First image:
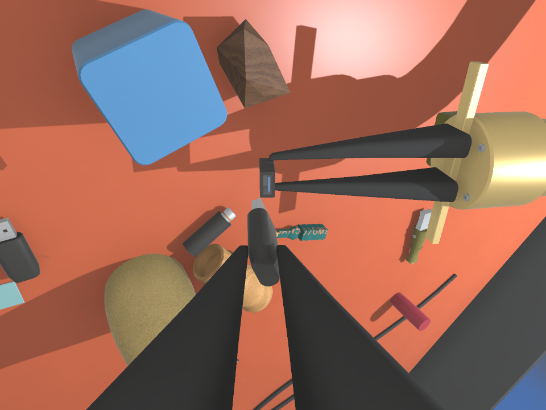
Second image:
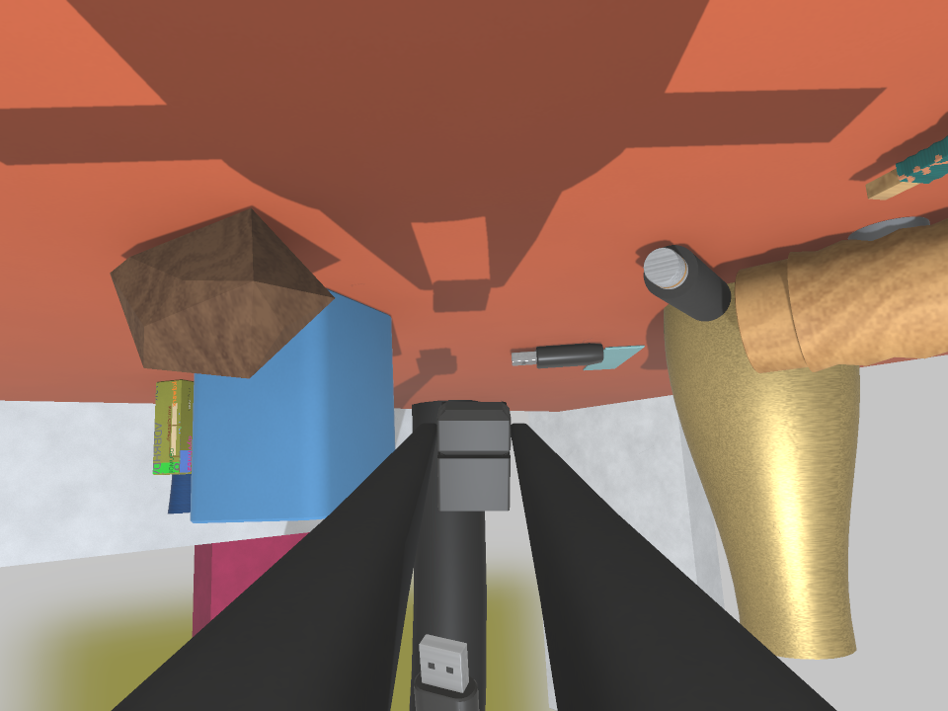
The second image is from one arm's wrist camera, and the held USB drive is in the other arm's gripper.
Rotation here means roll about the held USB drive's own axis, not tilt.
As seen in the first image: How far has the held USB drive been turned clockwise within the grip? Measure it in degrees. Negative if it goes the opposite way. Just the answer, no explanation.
-21.1
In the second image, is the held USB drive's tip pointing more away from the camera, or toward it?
Toward
